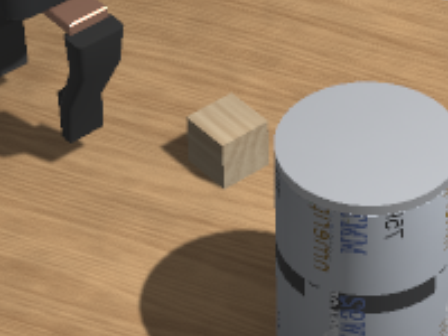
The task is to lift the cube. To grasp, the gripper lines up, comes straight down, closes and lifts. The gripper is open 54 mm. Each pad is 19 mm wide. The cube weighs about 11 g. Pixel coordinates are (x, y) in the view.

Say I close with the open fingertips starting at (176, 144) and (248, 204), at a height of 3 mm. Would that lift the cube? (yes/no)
yes
